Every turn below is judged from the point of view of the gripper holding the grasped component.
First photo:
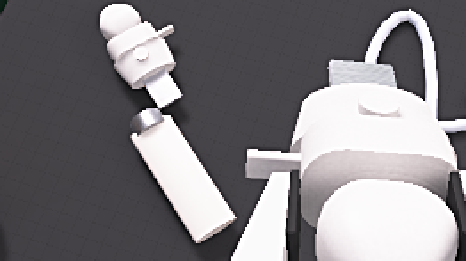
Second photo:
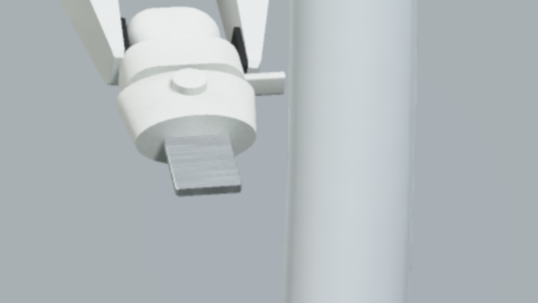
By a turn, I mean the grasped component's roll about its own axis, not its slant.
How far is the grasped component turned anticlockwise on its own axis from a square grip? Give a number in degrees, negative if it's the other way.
-7.4
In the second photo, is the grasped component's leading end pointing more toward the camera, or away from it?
Toward
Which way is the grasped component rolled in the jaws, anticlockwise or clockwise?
Clockwise
